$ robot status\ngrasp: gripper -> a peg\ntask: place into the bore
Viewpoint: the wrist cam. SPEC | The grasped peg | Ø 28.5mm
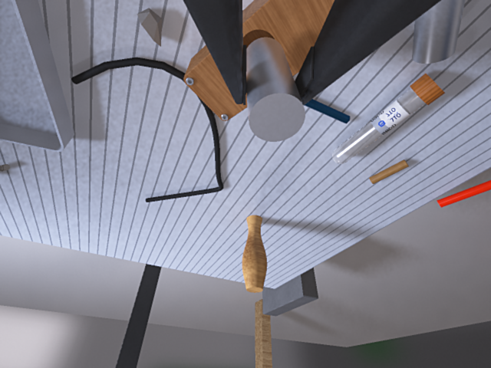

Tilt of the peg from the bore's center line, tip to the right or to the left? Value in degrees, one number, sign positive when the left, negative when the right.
3
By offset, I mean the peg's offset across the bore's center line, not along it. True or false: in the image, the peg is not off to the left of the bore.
True
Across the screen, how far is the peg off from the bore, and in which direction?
4.2 mm to the right
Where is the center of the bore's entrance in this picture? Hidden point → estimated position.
(258, 51)
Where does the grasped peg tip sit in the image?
(264, 59)
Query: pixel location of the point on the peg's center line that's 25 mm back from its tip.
(267, 76)
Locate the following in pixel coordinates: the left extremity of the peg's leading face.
(243, 62)
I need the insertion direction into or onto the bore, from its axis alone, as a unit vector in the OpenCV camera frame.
[0.02, -0.75, 0.66]
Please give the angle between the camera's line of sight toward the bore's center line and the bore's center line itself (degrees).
21
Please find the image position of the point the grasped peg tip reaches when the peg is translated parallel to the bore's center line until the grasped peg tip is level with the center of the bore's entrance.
(263, 49)
